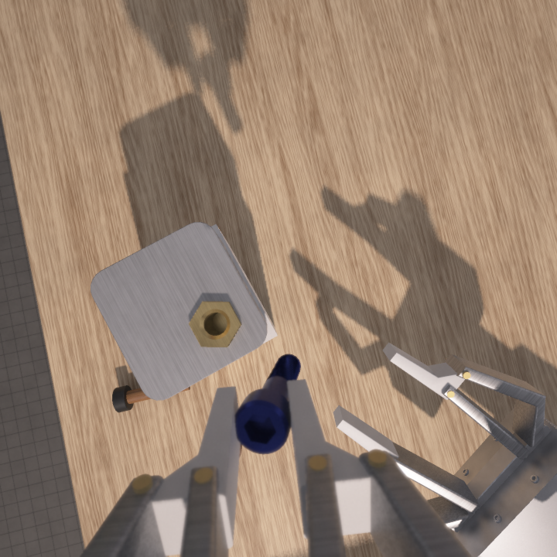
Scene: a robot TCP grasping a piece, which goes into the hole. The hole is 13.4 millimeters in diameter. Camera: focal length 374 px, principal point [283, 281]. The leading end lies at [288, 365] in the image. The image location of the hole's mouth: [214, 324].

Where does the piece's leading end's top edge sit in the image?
[288, 353]
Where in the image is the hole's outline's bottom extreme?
[214, 336]
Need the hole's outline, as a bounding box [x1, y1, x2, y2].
[203, 312, 226, 335]
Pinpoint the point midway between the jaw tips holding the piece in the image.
[263, 405]
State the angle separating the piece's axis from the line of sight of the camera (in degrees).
22
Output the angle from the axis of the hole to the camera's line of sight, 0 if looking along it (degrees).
8
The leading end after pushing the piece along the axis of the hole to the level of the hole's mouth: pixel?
[285, 355]
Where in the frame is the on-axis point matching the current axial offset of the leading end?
[204, 327]
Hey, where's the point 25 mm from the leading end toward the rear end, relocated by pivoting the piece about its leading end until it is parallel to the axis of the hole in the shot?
[292, 374]
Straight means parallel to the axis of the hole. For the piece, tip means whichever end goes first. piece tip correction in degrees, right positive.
-12
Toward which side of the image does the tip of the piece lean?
Right
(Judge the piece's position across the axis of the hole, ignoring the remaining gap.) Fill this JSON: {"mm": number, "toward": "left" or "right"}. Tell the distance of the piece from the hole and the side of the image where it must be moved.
{"mm": 40.3, "toward": "left"}
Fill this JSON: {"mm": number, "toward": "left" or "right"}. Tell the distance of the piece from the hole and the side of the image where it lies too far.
{"mm": 40.3, "toward": "right"}
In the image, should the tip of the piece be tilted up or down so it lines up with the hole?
down
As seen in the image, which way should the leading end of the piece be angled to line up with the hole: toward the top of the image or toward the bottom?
bottom
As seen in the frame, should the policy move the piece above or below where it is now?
Above
